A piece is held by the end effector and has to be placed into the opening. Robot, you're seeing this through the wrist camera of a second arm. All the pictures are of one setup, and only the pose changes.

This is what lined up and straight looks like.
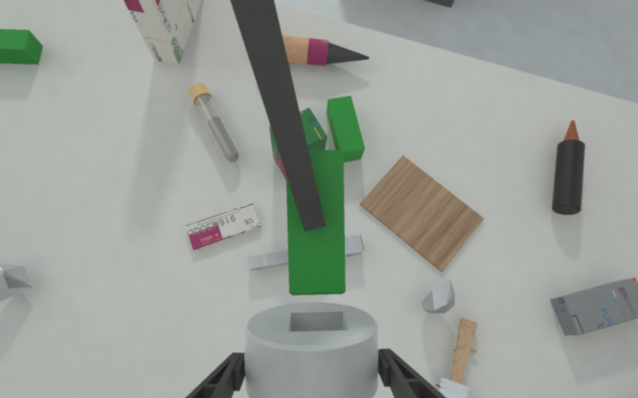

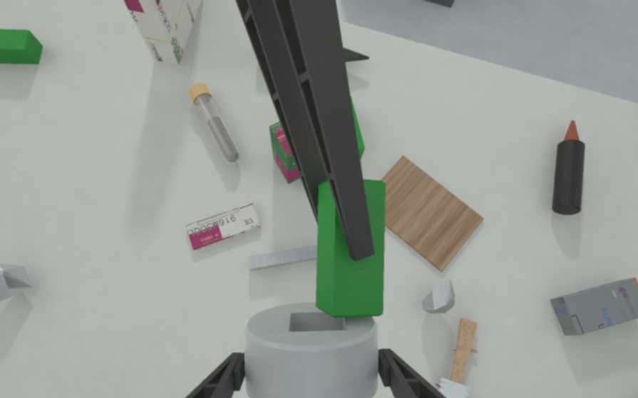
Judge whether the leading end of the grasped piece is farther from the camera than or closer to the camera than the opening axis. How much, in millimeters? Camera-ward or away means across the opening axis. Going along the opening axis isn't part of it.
3.3 mm farther
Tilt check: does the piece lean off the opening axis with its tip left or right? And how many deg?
2 degrees left
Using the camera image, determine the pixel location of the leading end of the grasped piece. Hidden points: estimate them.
(347, 312)
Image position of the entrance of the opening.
(317, 320)
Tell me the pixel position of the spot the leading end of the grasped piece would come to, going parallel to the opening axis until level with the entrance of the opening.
(348, 317)
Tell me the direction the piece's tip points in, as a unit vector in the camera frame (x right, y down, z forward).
[-0.03, 1.00, -0.05]
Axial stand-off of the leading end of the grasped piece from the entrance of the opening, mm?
1.6 mm

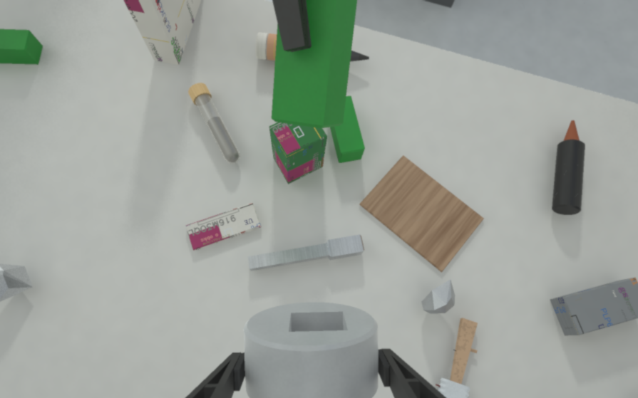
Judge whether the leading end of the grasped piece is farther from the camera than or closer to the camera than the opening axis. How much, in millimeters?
0.9 mm farther
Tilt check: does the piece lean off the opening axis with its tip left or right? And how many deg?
7 degrees left
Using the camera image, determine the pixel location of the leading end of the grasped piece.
(308, 123)
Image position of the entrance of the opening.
(317, 320)
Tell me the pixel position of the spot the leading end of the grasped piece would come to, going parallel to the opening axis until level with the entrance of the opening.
(312, 320)
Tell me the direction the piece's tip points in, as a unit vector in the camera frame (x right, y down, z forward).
[-0.10, 0.95, 0.29]
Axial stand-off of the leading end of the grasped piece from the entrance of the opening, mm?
63.7 mm

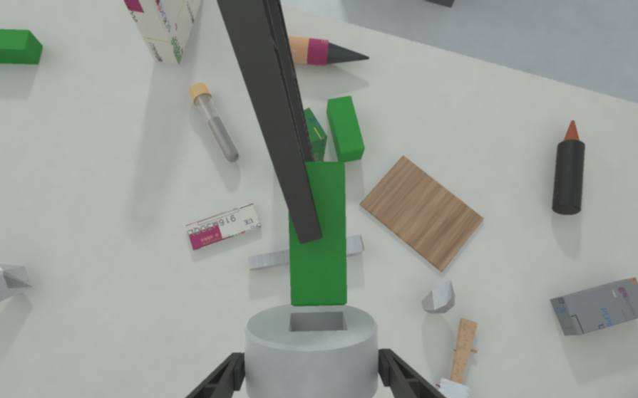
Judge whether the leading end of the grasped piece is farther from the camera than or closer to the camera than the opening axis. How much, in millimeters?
0.0 mm
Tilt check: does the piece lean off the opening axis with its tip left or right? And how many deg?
0 degrees
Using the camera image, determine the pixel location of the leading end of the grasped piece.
(318, 298)
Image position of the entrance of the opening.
(317, 320)
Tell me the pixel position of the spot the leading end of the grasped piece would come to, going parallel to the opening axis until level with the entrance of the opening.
(318, 320)
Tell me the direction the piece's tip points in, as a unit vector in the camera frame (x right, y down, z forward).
[0.02, 1.00, 0.08]
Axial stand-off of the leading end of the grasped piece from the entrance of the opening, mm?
7.4 mm

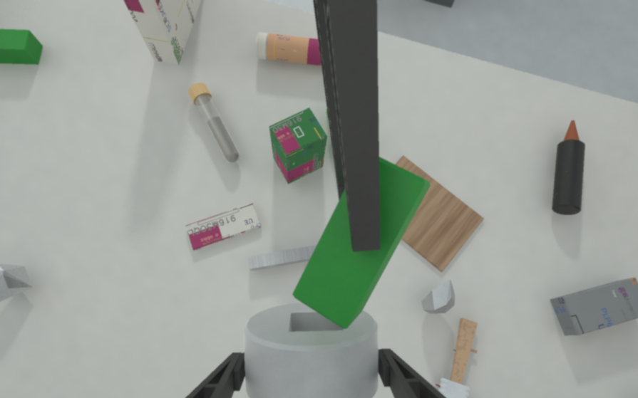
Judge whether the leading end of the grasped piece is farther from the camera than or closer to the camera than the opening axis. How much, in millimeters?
16.7 mm closer
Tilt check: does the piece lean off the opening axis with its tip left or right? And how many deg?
27 degrees left
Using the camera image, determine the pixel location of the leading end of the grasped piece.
(327, 306)
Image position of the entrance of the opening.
(317, 320)
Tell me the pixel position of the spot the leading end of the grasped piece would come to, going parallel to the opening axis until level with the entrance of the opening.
(327, 340)
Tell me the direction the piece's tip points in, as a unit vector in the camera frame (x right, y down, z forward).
[-0.43, 0.88, 0.19]
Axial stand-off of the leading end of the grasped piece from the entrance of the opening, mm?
10.1 mm

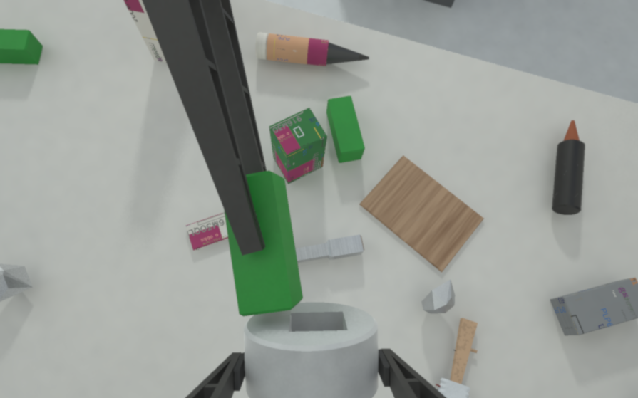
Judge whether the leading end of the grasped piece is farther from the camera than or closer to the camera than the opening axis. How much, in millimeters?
1.9 mm farther
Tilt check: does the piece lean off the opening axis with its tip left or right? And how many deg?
7 degrees right
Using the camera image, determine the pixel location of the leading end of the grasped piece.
(273, 308)
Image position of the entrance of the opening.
(317, 320)
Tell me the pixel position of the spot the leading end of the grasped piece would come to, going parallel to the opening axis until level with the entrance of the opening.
(273, 320)
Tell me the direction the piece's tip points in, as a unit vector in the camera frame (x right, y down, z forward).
[0.16, 0.99, -0.06]
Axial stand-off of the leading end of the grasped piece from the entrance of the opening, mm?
4.0 mm

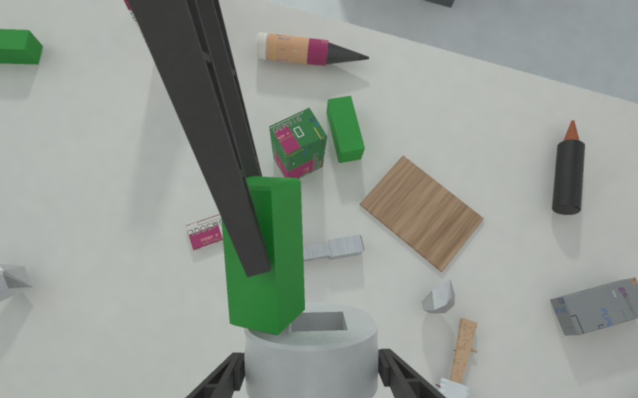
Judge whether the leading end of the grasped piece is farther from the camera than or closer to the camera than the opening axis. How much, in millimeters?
4.0 mm closer
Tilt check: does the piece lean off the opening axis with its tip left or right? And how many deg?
1 degree right
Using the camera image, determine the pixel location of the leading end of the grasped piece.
(268, 319)
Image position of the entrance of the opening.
(317, 320)
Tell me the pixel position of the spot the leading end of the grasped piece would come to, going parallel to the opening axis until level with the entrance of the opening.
(268, 327)
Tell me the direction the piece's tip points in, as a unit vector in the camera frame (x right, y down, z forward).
[0.03, 0.97, 0.23]
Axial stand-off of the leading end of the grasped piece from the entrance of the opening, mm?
2.6 mm

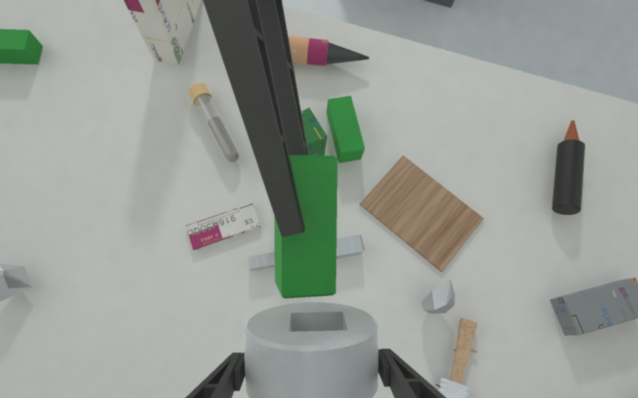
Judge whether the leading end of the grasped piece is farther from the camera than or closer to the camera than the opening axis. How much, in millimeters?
2.3 mm farther
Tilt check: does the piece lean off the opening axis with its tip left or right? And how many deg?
1 degree left
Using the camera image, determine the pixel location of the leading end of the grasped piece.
(303, 290)
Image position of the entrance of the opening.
(317, 320)
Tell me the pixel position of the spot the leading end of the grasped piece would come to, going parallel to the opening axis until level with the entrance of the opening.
(304, 318)
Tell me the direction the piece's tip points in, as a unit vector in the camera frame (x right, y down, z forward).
[-0.01, 0.99, 0.11]
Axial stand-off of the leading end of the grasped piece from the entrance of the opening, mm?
9.8 mm
